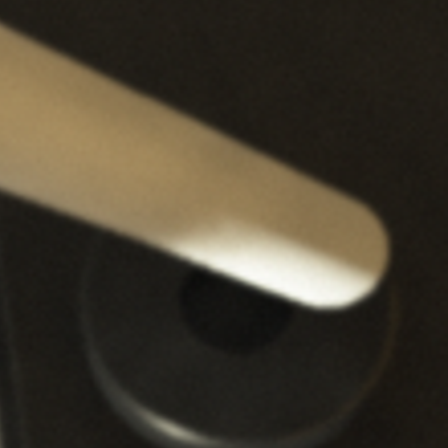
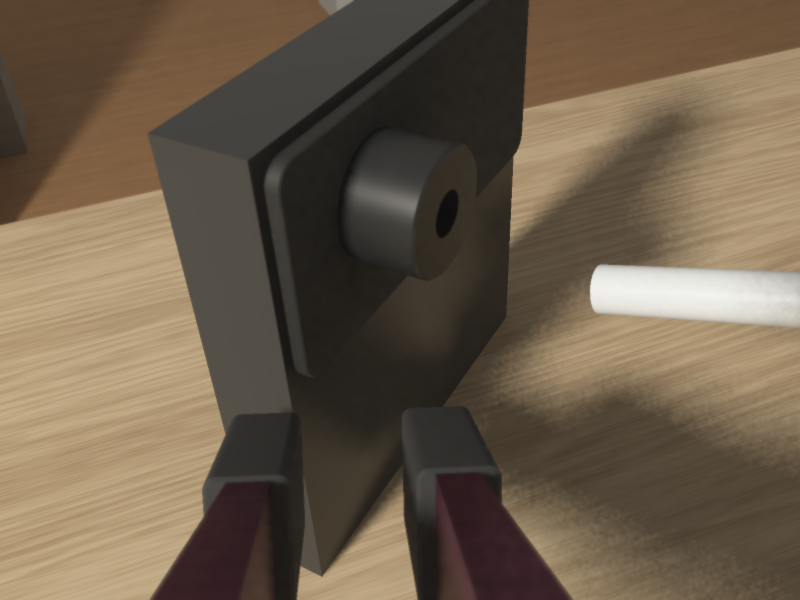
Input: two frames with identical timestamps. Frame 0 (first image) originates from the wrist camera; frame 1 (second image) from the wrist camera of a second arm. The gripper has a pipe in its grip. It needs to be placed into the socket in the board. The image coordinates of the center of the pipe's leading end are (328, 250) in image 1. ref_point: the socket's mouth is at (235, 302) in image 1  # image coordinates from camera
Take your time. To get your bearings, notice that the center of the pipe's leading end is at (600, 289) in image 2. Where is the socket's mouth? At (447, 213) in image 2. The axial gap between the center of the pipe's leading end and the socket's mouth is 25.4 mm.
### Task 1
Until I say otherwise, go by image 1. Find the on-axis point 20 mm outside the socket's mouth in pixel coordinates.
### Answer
(242, 256)
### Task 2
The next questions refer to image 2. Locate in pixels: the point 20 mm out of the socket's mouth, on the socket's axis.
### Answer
(570, 247)
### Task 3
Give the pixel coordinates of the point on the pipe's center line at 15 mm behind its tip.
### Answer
(705, 294)
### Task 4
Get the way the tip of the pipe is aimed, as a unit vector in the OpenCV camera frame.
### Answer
[-0.81, -0.06, 0.58]
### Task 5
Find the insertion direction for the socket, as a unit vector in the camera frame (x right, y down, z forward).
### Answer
[-0.87, -0.29, 0.41]
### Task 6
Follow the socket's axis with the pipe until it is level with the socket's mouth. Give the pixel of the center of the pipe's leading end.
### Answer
(444, 243)
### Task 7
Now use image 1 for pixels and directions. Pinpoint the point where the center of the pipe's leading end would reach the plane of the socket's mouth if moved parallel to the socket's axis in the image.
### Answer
(309, 309)
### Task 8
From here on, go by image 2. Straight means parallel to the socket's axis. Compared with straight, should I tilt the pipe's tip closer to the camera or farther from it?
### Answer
Closer to the camera.
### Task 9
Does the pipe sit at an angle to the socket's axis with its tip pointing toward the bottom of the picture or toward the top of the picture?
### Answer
Down
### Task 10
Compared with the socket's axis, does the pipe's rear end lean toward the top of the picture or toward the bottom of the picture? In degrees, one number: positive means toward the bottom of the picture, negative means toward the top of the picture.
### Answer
-12.6
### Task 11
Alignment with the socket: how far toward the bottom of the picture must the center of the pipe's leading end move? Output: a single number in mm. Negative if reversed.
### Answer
-4.6
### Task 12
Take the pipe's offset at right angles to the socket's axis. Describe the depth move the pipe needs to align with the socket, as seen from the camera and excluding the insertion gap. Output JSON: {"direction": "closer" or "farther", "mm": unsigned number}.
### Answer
{"direction": "closer", "mm": 2.1}
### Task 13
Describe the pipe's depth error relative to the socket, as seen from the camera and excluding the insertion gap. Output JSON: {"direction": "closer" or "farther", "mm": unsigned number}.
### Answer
{"direction": "farther", "mm": 2.1}
